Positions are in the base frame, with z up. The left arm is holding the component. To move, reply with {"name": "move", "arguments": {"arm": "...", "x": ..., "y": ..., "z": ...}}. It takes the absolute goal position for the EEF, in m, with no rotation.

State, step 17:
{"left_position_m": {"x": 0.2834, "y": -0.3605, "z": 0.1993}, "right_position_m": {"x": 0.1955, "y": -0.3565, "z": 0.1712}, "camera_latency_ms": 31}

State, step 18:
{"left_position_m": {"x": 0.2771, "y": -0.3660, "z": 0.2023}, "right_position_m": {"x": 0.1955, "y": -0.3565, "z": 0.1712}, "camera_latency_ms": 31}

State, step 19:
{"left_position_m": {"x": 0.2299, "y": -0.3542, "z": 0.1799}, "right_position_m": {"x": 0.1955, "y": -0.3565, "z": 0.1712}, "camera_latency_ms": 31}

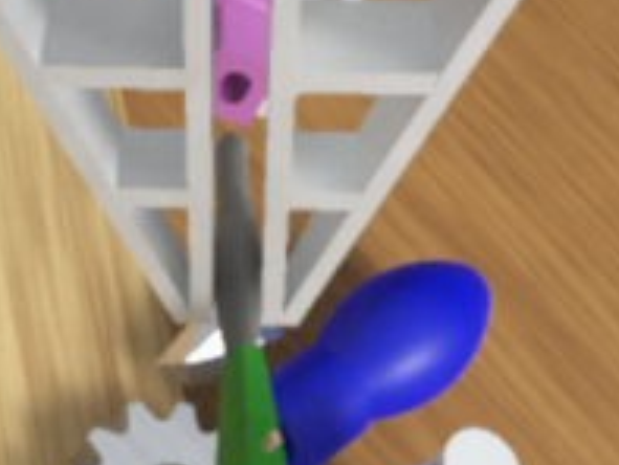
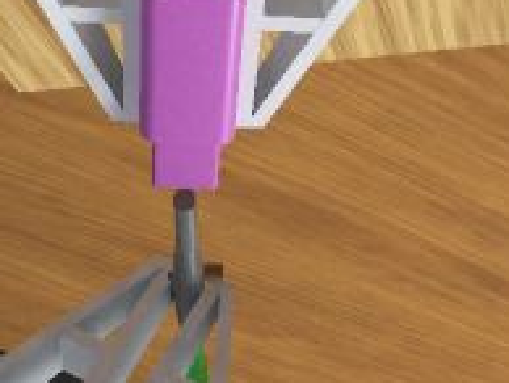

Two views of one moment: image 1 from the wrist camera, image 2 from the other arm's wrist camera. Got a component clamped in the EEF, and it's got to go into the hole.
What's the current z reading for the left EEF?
0.1799 m
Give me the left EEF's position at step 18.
{"x": 0.2771, "y": -0.3660, "z": 0.2023}
